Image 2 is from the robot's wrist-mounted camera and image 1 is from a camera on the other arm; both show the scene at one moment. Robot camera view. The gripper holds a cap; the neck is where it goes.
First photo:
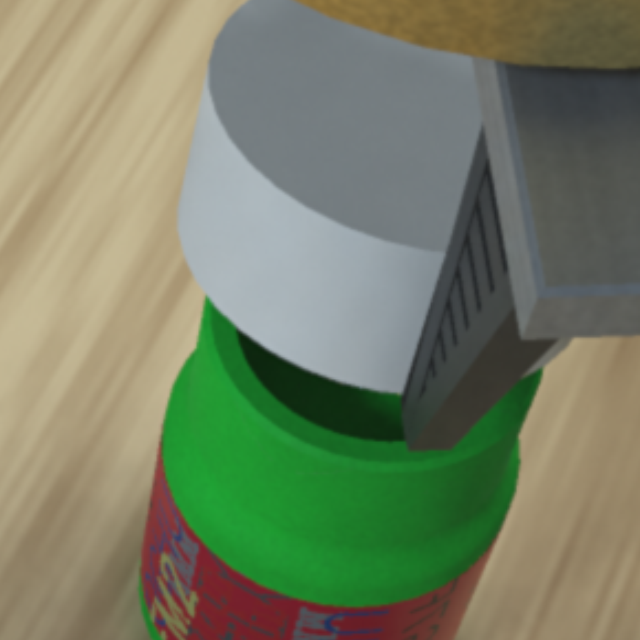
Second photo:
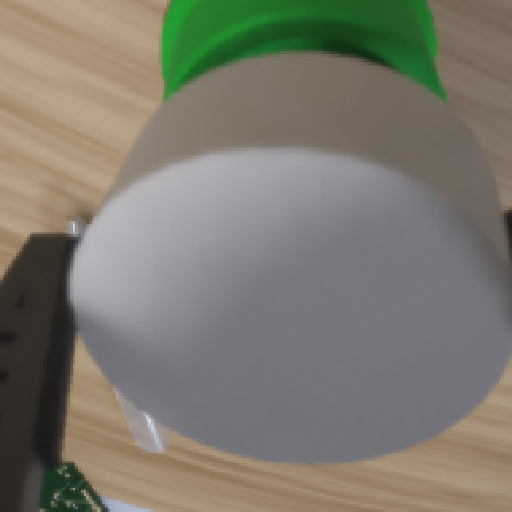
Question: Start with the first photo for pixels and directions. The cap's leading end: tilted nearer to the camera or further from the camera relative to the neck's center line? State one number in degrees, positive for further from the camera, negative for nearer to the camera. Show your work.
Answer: If it were straight, the cap would be seen about 41° from end-on
It's seen about 50° from end-on
Its back end leans 50 - 41 = 9° further from the camera, so its leading end points nearer to the camera
Final answer: -9

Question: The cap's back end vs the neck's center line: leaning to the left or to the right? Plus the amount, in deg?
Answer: Right, 1°

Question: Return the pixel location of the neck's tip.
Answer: [375, 325]

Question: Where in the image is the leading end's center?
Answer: [384, 244]

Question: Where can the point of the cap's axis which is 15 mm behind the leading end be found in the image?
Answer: [420, 129]

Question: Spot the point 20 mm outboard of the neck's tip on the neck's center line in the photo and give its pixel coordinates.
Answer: [411, 202]

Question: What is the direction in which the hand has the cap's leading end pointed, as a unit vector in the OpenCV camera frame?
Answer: [-0.11, 0.63, 0.77]

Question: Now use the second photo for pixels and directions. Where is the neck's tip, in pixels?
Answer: [304, 143]

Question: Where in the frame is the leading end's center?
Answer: [307, 221]

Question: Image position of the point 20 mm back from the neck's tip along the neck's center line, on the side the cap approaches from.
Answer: [311, 252]

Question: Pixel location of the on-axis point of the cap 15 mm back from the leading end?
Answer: [292, 312]

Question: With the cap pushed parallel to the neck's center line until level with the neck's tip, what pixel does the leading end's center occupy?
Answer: [303, 152]

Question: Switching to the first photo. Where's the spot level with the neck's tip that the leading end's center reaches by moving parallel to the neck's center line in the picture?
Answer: [362, 324]
